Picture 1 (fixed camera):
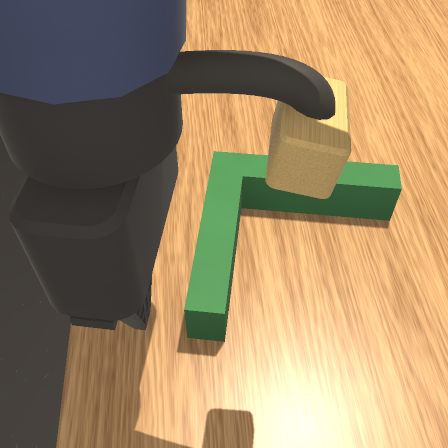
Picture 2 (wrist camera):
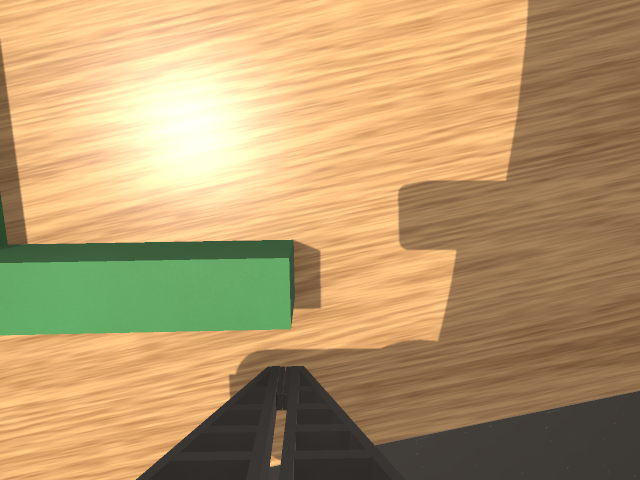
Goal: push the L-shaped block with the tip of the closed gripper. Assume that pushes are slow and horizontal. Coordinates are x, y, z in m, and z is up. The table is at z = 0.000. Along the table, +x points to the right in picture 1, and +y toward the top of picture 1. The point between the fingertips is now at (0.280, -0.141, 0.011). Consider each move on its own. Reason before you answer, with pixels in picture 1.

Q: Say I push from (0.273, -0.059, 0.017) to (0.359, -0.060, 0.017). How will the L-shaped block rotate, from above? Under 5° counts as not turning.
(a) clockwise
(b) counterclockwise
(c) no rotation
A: Center of mass: (265, 214)
Path: (143, 213) to (265, 214)
The line of the push goes through the center of mass.
That leaves almost no lever to turn it.
Answer: c

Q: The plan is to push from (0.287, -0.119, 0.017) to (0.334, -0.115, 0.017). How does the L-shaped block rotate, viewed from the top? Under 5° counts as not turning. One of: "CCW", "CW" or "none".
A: Center of mass: (265, 214)
Path: (156, 283) to (229, 278)
Looking along the push, its line passes 0.053 m right of the center of mass.
Pushing on the right turns it counterclockwise.
Answer: CCW

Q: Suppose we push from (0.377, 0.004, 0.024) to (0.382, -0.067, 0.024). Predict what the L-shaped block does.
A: Center of mass: (265, 214)
Path: (284, 145) to (299, 215)
Looking along the push, its line passes 0.022 m left of the center of mass.
Pushing on the left turns it clockwise.
Answer: It slides, and turns clockwise by about 20° (seen from above).
